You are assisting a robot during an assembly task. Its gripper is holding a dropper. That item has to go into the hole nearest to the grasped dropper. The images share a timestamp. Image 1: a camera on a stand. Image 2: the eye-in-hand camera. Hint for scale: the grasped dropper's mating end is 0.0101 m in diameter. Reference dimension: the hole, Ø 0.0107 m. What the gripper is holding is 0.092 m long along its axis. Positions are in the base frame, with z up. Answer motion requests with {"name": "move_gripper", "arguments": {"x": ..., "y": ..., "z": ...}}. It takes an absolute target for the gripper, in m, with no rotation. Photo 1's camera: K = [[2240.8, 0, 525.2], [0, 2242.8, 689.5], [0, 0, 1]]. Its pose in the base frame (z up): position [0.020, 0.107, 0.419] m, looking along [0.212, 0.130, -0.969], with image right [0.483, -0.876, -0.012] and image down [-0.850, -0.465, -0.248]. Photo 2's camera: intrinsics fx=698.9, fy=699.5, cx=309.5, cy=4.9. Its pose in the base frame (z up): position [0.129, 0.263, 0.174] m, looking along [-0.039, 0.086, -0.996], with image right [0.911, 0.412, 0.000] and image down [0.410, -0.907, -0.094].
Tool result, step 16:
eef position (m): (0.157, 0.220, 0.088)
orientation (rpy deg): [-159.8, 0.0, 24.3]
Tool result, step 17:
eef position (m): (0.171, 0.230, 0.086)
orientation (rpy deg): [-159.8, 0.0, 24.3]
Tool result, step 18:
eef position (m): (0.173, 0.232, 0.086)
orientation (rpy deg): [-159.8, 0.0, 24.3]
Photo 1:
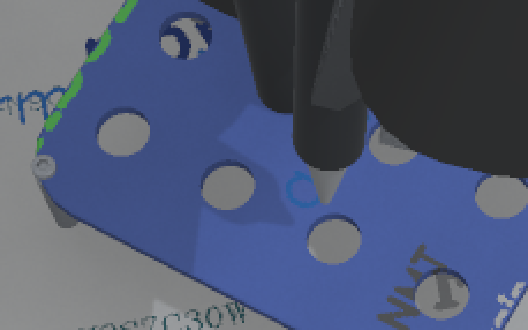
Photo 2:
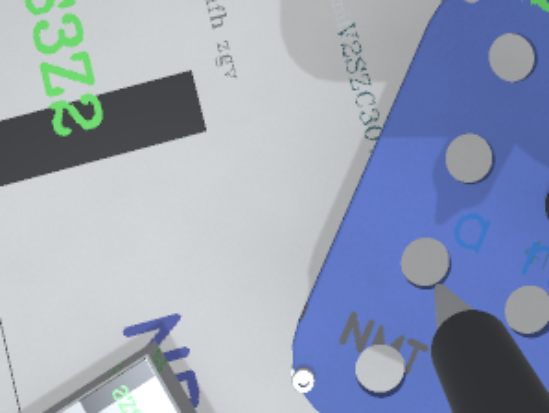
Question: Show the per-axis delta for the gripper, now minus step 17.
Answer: (0.002, 0.002, 0.000)

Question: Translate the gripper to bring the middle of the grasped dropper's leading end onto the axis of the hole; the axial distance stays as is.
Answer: {"name": "move_gripper", "arguments": {"x": 0.173, "y": 0.232, "z": 0.086}}
